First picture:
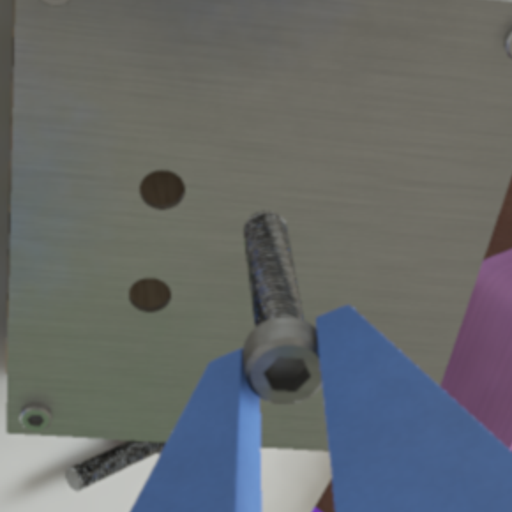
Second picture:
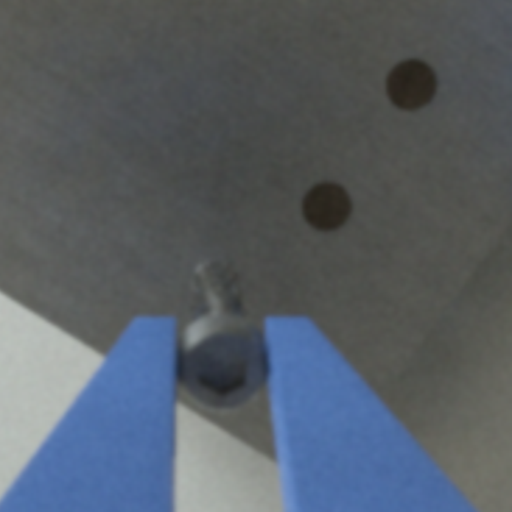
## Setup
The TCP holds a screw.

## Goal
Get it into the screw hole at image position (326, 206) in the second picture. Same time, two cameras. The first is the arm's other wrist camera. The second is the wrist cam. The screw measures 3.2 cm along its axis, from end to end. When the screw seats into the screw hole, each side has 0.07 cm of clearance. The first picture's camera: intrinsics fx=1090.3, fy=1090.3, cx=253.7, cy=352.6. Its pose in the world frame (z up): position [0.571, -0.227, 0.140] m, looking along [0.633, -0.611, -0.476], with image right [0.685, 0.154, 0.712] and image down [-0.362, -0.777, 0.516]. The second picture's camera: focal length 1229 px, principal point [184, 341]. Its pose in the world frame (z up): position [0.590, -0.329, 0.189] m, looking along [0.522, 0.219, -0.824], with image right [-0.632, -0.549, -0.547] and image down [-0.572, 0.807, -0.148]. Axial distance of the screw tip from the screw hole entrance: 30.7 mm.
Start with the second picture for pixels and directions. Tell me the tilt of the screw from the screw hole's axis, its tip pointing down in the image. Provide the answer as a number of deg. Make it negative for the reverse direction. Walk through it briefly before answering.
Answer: Tip at [215, 283]
30 mm back along its center line: [222, 363]
If it were straight, that would be at [224, 348]
The difference has a component of 14.6 px down in the image
At about 9.55 px/mm, that's 14.6 / 9.55 = 1.5 mm
Its tail end leans asin(1.5 / 30) = 3° that way, so its tip points up in the image
Answer: -3
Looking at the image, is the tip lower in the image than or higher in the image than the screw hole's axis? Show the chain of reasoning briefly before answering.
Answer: Tip at [215, 283], screw hole at [326, 206]
Gap along the axis ≈ 30.7 mm
Pushed straight in, it lands at [209, 237]
Its miss has a component of 30.4 px down in the image
Scale that way ≈ 6.7 px/mm
Offset = 30.4 / 6.7 = 4.5 mm
Answer: lower
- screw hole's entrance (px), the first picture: [162, 190]
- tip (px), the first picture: [265, 229]
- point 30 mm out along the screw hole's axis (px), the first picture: [166, 298]
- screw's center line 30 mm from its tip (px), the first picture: [285, 361]
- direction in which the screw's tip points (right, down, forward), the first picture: [-0.07, -0.59, 0.81]
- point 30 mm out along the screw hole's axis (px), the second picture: [355, 245]
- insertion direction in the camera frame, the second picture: [-0.01, -0.27, 0.96]
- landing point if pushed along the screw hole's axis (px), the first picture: [247, 123]
